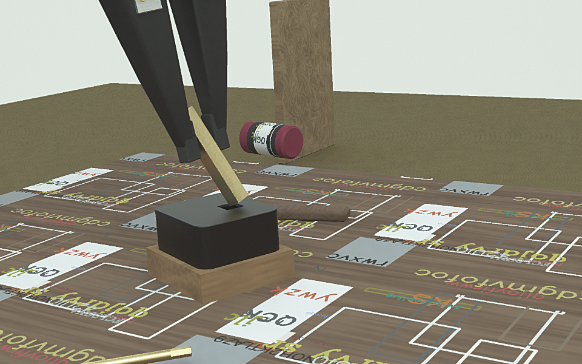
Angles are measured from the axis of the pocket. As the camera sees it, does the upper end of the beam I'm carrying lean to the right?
No
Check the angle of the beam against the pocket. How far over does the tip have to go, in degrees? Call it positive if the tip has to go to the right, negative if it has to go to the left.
-28°
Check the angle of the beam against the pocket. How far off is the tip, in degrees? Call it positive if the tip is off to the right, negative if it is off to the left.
+28°
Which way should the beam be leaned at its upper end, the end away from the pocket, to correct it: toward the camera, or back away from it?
Toward the camera
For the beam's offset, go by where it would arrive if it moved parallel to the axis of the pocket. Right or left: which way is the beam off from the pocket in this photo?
It's off to the right.
